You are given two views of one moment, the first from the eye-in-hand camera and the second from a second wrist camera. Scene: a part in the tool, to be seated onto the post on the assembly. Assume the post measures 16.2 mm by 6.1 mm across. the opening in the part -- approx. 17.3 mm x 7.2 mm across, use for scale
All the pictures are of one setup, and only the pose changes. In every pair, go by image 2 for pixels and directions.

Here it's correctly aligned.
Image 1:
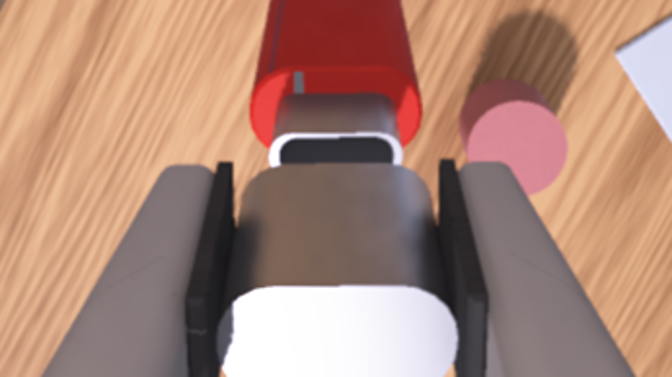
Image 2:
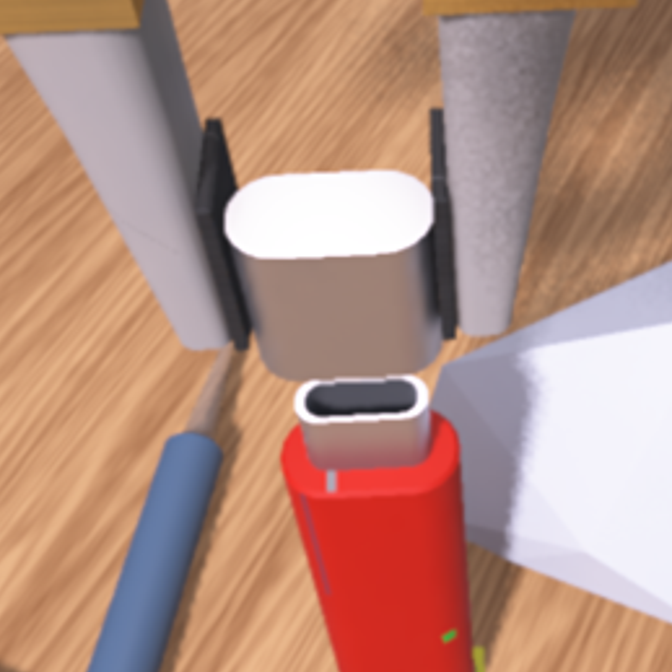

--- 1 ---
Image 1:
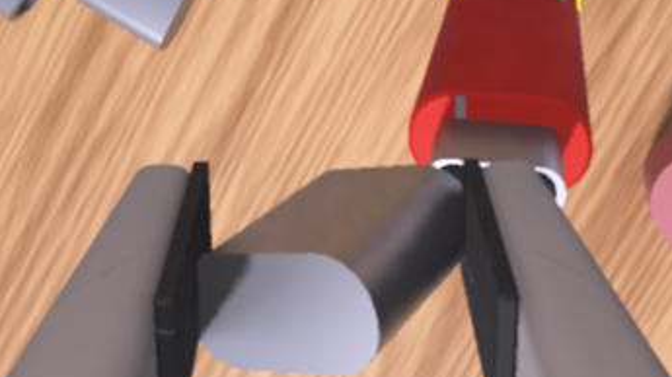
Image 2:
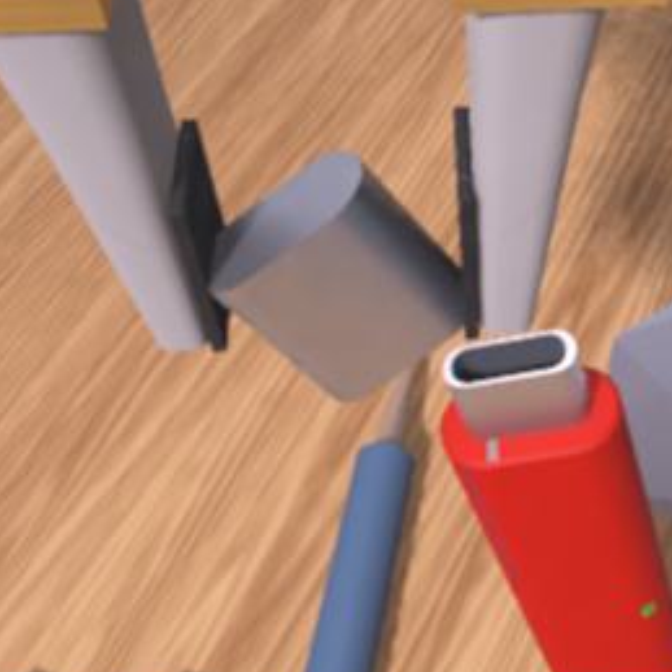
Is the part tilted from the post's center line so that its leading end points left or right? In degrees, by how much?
17° right
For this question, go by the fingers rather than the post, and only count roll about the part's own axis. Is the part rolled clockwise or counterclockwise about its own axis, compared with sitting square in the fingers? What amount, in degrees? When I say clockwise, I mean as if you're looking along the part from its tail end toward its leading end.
15° counterclockwise
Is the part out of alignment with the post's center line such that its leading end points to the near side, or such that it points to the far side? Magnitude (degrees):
8° to the near side
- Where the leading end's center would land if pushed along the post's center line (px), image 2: (418, 376)
